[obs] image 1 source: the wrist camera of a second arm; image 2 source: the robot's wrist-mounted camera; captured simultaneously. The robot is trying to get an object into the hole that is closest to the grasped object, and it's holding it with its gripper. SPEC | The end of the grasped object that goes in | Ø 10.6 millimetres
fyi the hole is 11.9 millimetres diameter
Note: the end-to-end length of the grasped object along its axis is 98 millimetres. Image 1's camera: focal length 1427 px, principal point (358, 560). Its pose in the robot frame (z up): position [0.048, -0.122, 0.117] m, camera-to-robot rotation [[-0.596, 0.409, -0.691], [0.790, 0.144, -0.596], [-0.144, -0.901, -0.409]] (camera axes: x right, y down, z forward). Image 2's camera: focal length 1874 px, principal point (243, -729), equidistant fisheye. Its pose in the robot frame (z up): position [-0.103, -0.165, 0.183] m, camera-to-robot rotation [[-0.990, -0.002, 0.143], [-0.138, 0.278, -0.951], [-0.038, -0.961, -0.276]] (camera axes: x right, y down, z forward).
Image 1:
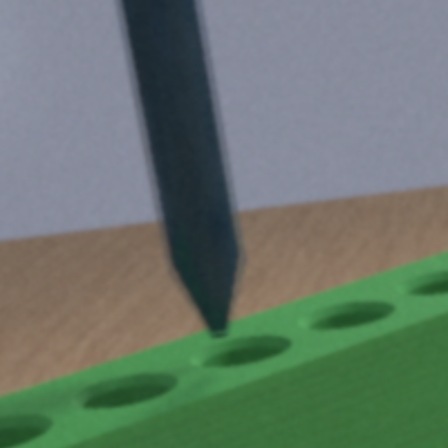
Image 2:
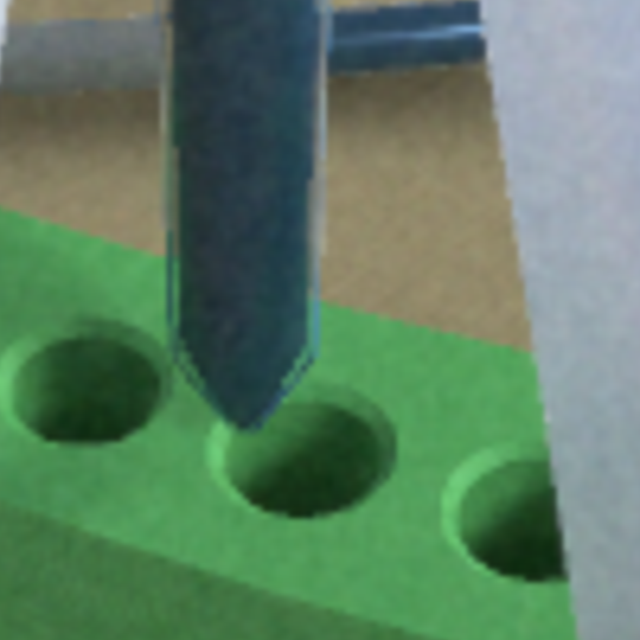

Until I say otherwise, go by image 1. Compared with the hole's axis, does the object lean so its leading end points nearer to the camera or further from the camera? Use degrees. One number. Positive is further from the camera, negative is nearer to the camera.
-2

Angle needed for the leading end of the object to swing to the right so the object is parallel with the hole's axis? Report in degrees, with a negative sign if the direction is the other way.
0

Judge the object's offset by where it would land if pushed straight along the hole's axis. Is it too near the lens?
Yes

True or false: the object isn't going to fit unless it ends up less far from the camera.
False

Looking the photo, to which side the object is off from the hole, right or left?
Left
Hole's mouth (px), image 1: (241, 351)
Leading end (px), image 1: (219, 336)
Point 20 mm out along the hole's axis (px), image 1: (214, 205)
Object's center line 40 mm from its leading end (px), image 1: (162, 21)
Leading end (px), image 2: (243, 423)
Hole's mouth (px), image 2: (302, 448)
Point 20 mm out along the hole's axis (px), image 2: (296, 276)
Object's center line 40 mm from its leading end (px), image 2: (243, 16)
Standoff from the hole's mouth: 3 mm
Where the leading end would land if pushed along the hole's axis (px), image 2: (245, 450)
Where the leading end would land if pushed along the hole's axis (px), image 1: (224, 360)
